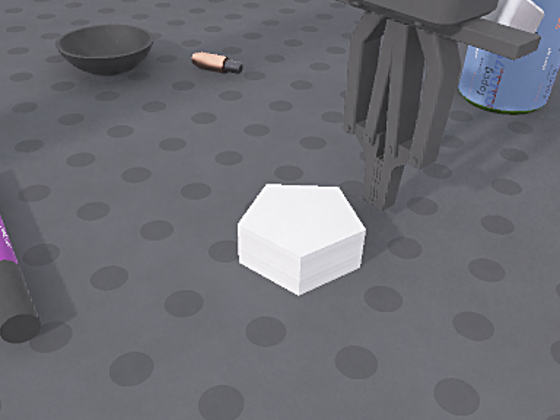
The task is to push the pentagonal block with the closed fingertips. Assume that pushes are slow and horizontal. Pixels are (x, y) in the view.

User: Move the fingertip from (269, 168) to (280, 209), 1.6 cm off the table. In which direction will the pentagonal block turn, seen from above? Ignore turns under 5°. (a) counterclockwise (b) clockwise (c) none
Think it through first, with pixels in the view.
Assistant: In the view, it goes mostly down.
The center of mass is at (300, 234). Projected to the push's height, it's at (301, 228).
The push's line passes left of the center of mass.
Pushing down, left of the center of mass, turns it counterclockwise.
Answer: a
